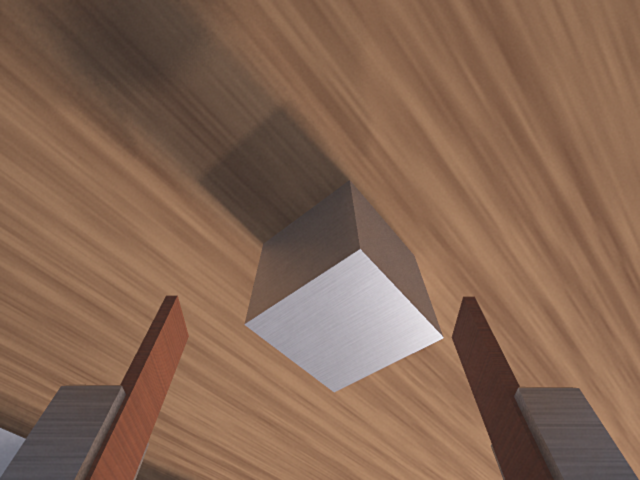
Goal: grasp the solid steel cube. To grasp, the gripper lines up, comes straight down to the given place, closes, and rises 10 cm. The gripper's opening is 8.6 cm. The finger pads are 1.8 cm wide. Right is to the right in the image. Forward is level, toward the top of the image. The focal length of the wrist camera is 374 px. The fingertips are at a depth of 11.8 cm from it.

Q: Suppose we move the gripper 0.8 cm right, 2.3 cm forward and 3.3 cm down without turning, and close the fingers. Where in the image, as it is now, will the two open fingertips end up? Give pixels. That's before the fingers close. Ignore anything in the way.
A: [221, 202] and [464, 203]

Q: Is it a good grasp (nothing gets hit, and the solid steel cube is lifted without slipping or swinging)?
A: No

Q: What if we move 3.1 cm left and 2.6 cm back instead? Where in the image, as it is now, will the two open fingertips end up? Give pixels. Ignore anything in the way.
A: [111, 368] and [354, 369]

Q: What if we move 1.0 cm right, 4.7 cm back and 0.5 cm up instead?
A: [231, 416] and [462, 417]

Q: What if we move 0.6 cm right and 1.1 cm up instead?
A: [192, 343] and [488, 344]

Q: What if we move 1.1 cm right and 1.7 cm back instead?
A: [226, 352] and [479, 353]

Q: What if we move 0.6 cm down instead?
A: [189, 301] and [450, 302]

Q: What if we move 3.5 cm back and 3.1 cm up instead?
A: [175, 475] and [464, 476]

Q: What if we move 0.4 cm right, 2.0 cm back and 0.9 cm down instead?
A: [213, 337] and [448, 338]

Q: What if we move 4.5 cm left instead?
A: [40, 315] and [312, 316]
